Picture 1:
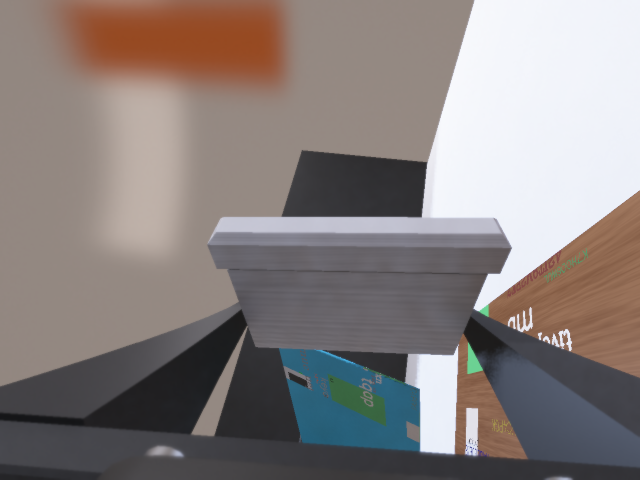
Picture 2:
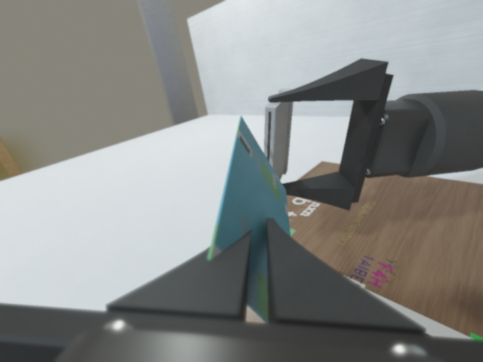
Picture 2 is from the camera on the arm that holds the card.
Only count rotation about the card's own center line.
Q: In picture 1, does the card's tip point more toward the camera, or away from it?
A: Toward
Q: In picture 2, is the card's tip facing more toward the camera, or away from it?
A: Away
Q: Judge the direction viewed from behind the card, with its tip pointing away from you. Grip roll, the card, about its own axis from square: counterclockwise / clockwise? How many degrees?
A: 29° counterclockwise
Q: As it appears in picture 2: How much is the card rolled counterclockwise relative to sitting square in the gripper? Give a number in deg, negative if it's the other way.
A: +29
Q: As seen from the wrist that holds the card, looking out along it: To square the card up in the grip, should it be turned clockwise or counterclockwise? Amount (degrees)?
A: 29° clockwise
